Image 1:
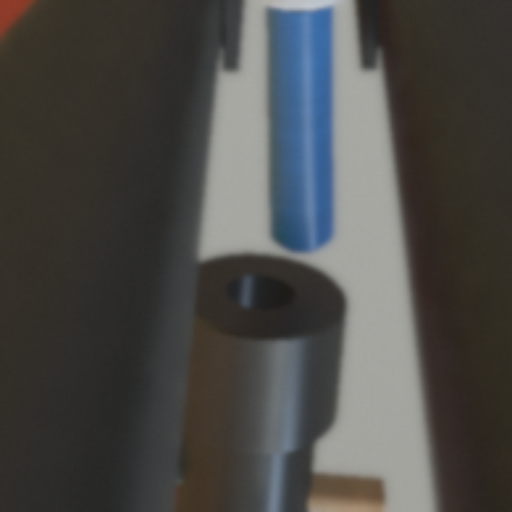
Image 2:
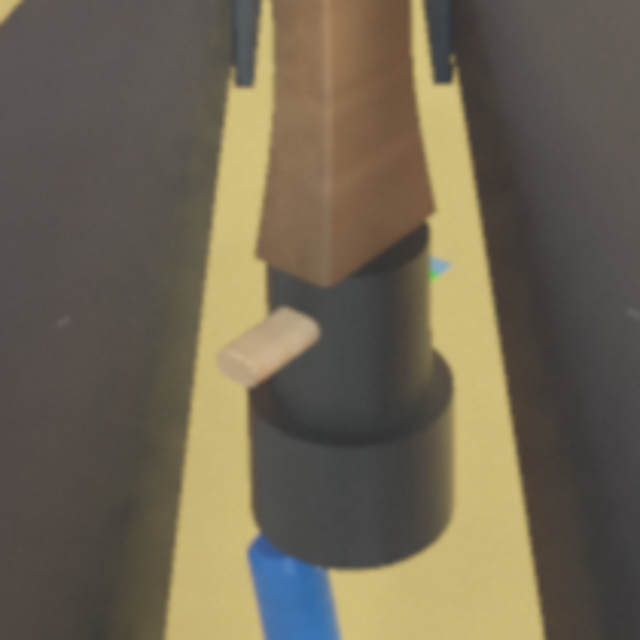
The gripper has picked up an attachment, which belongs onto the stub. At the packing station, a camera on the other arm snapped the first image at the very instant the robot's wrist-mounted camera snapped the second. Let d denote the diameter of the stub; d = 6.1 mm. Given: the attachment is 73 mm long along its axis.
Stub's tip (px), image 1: (301, 240)
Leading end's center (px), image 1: (261, 291)
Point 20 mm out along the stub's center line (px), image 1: (303, 432)
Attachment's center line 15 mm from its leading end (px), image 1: (246, 450)
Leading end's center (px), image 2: (352, 502)
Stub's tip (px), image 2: (283, 538)
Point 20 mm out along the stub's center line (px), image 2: (237, 310)
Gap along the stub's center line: 2.3 mm
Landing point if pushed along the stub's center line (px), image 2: (357, 528)
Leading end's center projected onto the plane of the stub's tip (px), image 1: (260, 268)

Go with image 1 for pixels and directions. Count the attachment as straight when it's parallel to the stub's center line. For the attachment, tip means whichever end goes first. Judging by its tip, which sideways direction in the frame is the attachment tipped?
Right

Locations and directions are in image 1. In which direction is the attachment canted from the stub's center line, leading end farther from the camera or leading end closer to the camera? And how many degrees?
Farther, 6.2 degrees

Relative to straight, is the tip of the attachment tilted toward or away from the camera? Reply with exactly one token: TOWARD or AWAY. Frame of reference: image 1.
AWAY

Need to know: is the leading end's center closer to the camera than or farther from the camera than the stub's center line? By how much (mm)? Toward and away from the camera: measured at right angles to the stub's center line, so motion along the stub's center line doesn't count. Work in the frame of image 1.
Closer, 4.4 mm

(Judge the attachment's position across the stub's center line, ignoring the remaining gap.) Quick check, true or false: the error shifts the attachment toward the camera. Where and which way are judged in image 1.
True

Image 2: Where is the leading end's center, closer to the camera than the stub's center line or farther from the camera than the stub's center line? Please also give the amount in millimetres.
Closer, 0.7 mm

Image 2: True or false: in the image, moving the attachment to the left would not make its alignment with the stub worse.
True
